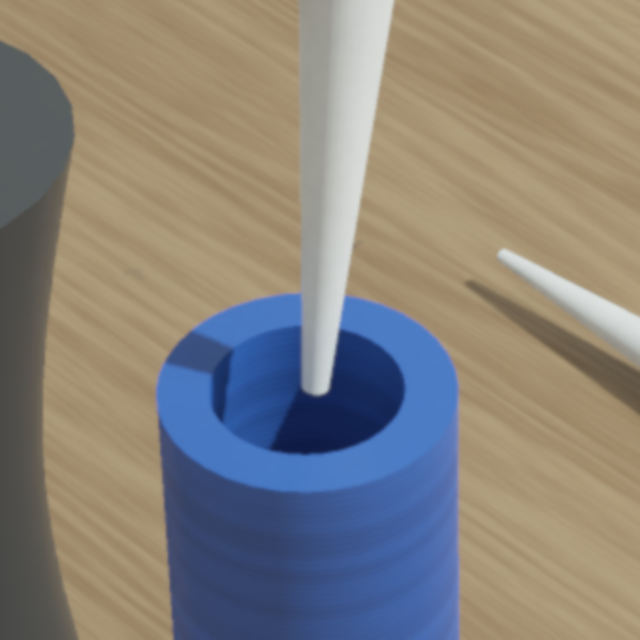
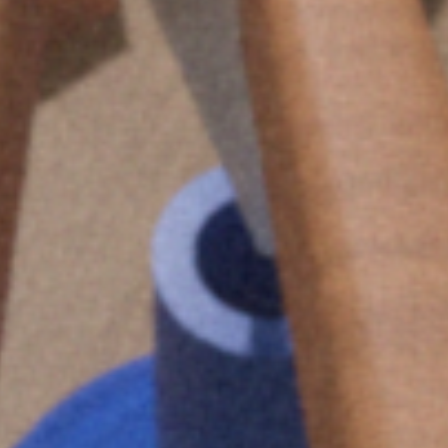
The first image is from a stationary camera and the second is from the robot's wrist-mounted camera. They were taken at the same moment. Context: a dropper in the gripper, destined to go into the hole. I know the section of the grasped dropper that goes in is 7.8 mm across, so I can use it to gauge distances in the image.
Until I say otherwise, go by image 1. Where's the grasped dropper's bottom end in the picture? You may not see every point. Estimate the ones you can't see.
(315, 387)
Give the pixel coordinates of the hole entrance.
(306, 388)
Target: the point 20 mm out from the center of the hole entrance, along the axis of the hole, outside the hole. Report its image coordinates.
(297, 126)
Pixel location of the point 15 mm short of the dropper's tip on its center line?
(332, 169)
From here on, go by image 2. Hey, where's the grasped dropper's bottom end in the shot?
(267, 245)
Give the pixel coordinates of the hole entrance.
(267, 254)
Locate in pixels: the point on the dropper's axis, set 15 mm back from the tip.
(233, 131)
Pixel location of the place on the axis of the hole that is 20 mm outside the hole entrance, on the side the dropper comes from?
(275, 96)
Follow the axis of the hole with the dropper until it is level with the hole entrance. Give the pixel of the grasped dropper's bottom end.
(267, 247)
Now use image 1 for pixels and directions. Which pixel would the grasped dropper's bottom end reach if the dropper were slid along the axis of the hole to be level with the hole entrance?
(315, 391)
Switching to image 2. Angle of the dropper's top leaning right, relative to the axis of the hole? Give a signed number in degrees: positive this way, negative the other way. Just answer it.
-12
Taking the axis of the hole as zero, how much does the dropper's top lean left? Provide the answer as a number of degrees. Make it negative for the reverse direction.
12
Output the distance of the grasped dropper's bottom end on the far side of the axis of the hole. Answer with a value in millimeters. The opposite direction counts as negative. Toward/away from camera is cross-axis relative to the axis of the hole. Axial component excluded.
1
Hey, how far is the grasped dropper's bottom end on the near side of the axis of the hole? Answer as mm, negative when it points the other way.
-1
